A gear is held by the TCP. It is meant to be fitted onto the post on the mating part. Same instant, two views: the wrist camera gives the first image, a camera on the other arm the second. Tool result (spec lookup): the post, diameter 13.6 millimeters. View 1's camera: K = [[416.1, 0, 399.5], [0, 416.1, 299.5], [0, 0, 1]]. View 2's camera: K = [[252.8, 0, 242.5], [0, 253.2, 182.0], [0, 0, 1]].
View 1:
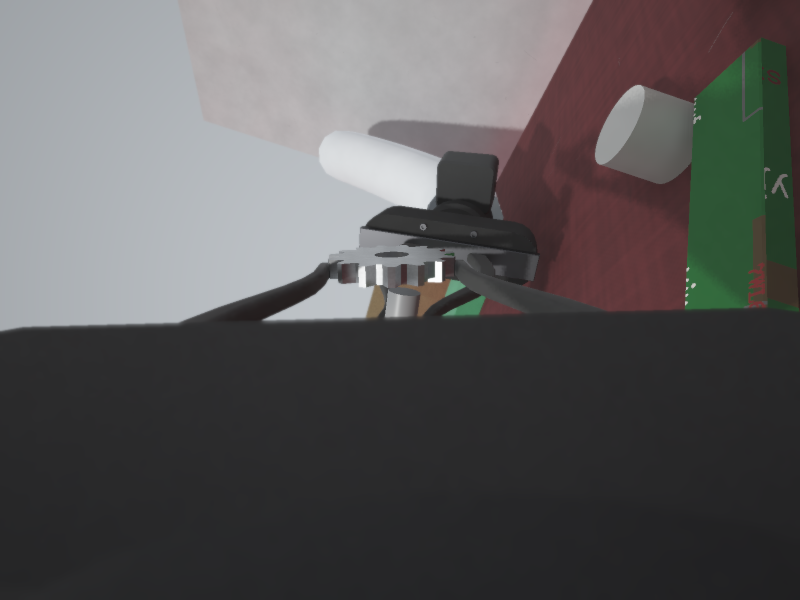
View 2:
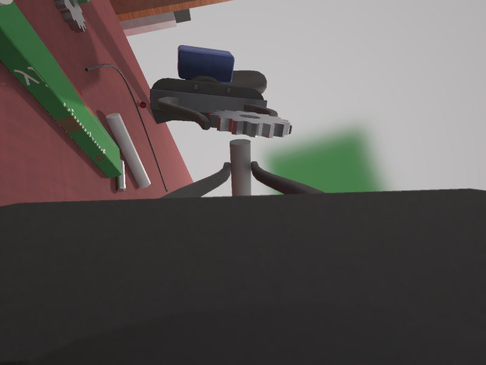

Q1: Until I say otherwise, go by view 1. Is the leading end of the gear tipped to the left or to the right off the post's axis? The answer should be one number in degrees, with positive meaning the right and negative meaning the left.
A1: 8

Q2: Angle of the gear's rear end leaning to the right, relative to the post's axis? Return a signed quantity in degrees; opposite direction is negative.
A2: -8

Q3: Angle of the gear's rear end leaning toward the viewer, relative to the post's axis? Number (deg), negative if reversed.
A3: 1

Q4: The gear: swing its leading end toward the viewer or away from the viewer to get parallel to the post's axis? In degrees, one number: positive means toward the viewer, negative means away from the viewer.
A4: 1
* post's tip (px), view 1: [404, 291]
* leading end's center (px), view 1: [392, 272]
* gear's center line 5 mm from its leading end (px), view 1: [391, 260]
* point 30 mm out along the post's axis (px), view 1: [414, 218]
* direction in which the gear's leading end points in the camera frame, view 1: [0.02, 0.96, 0.27]
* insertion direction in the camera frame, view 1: [-0.13, 0.96, 0.26]
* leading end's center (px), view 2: [248, 128]
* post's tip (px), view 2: [240, 141]
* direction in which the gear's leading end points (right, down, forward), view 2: [-0.11, 0.92, 0.37]
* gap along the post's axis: 7.6 mm
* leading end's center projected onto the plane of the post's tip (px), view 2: [248, 140]
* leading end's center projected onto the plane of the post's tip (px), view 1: [389, 290]

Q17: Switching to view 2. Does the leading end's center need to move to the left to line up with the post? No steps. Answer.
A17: yes

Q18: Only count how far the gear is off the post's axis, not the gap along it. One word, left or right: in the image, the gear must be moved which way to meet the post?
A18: left

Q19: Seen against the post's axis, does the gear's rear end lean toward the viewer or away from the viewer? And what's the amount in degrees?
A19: 3° away

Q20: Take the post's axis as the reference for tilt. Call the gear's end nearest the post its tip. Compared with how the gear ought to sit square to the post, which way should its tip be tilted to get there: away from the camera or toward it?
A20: Away from the camera
